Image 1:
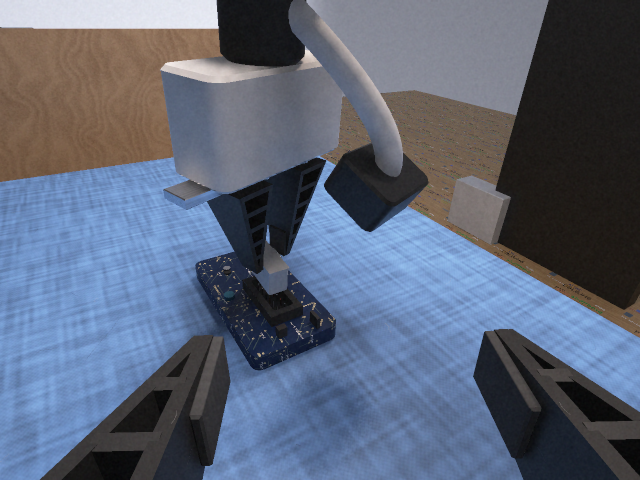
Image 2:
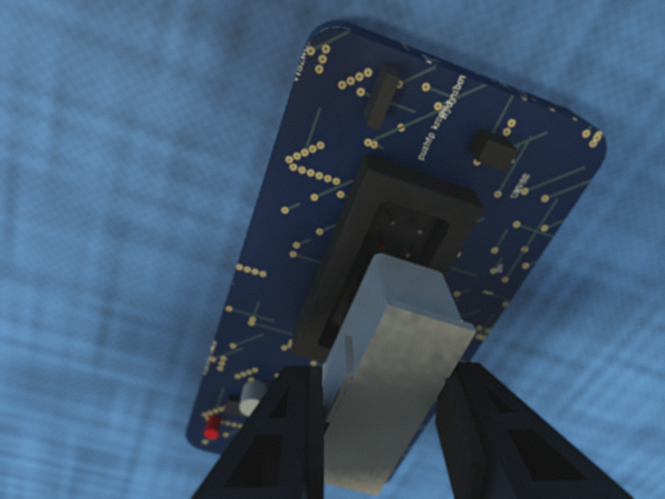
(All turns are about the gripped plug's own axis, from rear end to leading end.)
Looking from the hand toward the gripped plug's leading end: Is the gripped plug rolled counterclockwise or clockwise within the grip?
clockwise
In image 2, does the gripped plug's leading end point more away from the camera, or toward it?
away
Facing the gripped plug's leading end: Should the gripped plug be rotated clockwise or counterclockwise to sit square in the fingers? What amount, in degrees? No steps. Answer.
21 degrees clockwise
